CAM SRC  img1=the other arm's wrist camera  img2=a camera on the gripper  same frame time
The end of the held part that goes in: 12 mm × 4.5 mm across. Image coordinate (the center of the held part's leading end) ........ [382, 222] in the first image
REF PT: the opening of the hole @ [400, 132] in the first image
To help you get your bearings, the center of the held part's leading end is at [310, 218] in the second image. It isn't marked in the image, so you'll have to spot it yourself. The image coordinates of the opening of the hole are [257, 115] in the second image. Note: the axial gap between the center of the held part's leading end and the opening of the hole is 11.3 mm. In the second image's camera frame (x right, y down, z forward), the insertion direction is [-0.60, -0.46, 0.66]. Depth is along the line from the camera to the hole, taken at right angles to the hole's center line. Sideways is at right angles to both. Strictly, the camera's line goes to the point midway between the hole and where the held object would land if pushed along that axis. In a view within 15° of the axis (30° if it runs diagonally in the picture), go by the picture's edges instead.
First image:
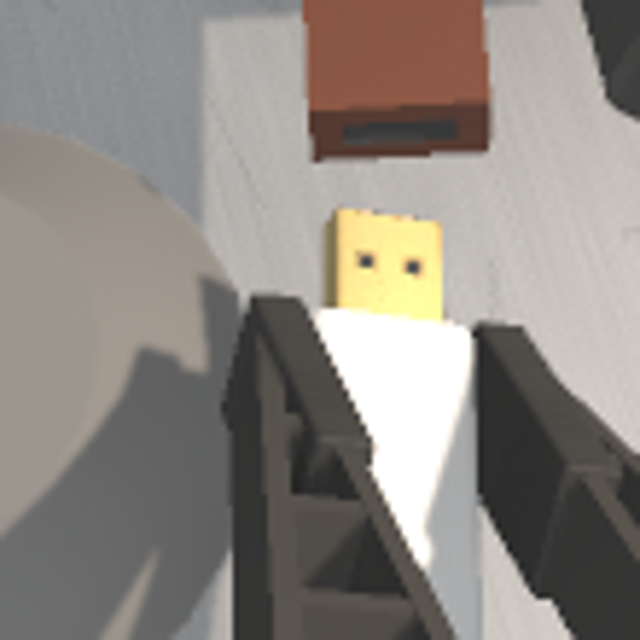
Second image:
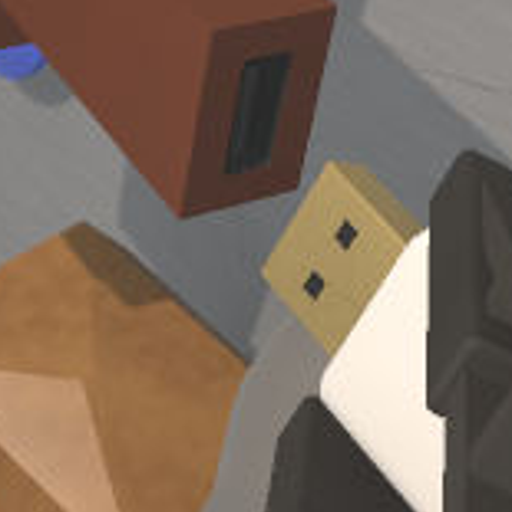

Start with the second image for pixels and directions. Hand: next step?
Turn the held part 21° counterclockwise, as seen from its rear end. Shift the held part 2.7 mm right and 0.9 mm toward the camera. Then guide it straight in.
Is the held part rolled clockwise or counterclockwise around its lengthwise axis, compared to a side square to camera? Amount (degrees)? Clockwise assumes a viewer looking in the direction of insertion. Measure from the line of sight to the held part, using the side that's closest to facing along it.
counterclockwise, 29°
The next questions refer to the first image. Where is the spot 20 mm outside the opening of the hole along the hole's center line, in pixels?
[410, 302]
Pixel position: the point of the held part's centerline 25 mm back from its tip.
[385, 449]
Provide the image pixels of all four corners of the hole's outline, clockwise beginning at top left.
[343, 124], [456, 118], [456, 139], [344, 145]
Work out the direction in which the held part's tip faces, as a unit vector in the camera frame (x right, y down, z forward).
[-0.01, -0.81, 0.59]
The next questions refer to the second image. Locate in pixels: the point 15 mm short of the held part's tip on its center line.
[416, 336]
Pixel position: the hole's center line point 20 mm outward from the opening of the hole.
[391, 253]
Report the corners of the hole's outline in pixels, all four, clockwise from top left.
[244, 60], [294, 50], [270, 165], [222, 177]
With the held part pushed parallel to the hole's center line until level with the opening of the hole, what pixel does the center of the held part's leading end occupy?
[239, 141]
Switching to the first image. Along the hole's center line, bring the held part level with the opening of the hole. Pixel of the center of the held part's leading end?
[377, 127]
